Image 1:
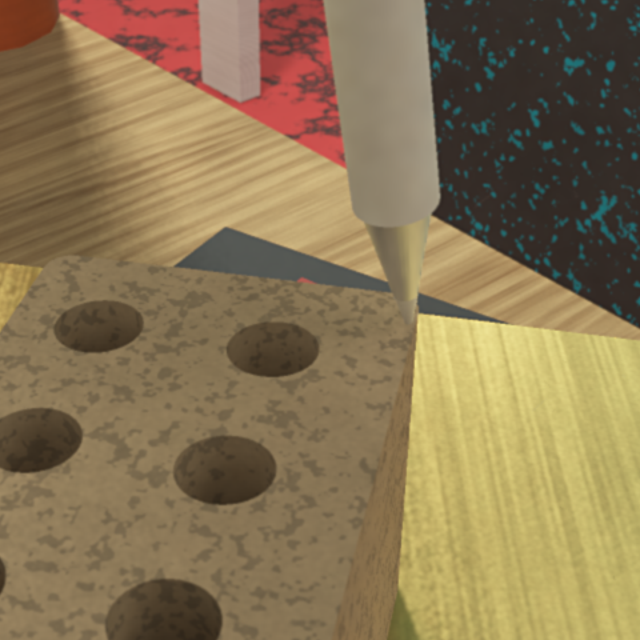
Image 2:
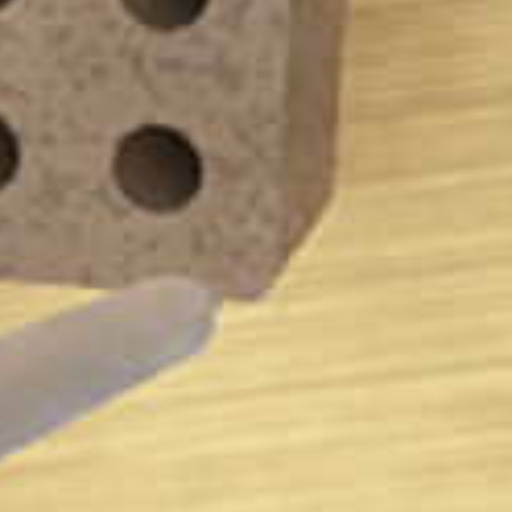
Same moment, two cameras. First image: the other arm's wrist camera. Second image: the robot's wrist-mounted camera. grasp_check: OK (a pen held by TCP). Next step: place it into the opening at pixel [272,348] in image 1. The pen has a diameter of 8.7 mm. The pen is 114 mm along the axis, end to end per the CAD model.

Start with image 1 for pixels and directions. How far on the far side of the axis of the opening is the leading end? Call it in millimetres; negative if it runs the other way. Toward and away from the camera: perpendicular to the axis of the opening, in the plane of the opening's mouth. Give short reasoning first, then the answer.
Image 1: leading end at [408, 322], opening at [272, 348]
Image 2: leading end at [221, 295], opening at [157, 169]
Let g be the gap along the axis, d the offset away from image 1's camera, and s the offset to the right in image 1
s ≈ 14.3 mm
In image 1 it looks 2.6 mm out along the axis: 0.8 g + 0.6 d - 0.04 s = 2.6
In image 2 it looks 3.2 mm out along the axis: 0.31 g - 0.8 d + 0.51 s = 3.2
Solving: g = 0.1 mm, d = 5.2 mm
So: 5.2
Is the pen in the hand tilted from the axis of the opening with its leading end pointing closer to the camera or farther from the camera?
farther
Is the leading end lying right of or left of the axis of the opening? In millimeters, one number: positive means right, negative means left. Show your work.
Leading end at [408, 322], opening at [272, 348]
Gap along the axis ≈ 0.2 mm
Pushed straight in, it lands at [408, 323]
Its miss has a component of 134.9 px right
Scale that way ≈ 9.46 px/mm
Offset = 134.9 / 9.46 = 14.3 mm
So: 14.3
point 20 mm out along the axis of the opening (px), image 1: [270, 180]
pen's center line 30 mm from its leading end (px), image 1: [381, 71]
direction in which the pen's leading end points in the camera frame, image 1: [0.18, 0.71, 0.68]
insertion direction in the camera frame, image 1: [0.04, 0.77, 0.64]
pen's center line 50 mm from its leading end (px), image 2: [21, 385]
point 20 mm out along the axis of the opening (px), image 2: [103, 210]
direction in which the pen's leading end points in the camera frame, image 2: [0.11, -0.10, 0.99]
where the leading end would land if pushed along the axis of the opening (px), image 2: [222, 295]
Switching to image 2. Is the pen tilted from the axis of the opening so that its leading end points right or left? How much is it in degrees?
right, 5°
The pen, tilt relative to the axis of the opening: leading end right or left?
right
